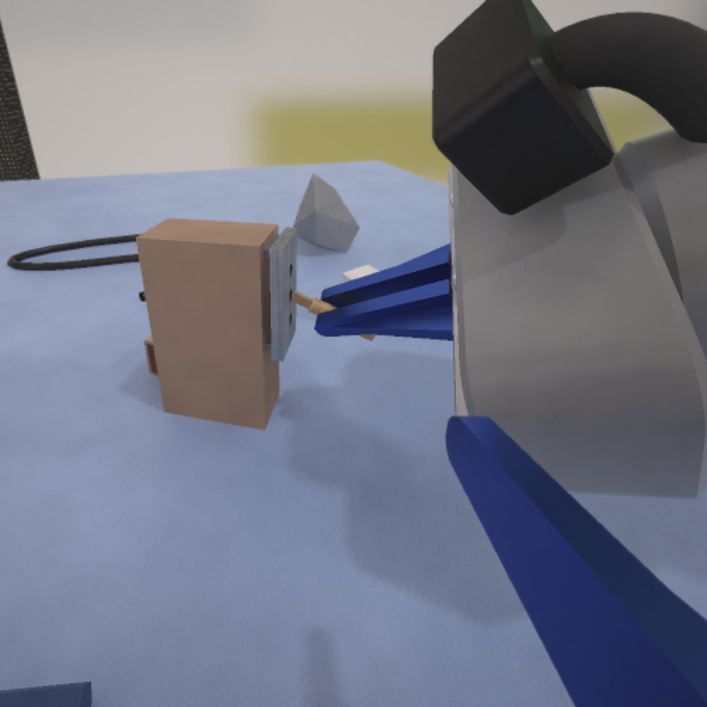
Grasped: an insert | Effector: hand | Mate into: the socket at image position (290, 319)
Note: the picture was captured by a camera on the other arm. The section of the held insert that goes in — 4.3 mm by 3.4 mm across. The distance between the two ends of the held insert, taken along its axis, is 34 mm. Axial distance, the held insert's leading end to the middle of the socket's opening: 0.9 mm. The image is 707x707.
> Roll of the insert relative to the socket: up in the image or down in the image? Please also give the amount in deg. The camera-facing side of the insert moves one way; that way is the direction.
Hard to tell from this view: probably between 24° up and 35° down. A closer look or another angle would help.
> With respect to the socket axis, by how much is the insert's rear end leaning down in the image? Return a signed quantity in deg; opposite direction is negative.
19
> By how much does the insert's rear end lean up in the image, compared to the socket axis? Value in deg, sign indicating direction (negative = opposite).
-19
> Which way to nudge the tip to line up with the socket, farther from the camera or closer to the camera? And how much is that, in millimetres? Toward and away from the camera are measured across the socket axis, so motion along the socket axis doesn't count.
Can't tell exactly from this view: somewhere between 6.0 mm closer and 7.0 mm farther. A closer look or another angle would help.
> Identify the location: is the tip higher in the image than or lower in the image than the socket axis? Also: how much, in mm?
Higher, 9.2 mm
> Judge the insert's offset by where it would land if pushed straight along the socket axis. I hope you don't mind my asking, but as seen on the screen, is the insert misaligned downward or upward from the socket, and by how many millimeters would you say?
Upward, 9.2 mm
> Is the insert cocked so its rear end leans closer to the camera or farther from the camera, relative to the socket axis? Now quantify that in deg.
Unclear from this view: probably between 12° closer and 19° farther. I'd look again from closer, or from another side.
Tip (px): [293, 295]
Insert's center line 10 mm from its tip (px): [316, 306]
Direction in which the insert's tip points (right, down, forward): [-0.90, -0.43, 0.11]
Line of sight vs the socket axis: 79°
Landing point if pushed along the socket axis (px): [290, 295]
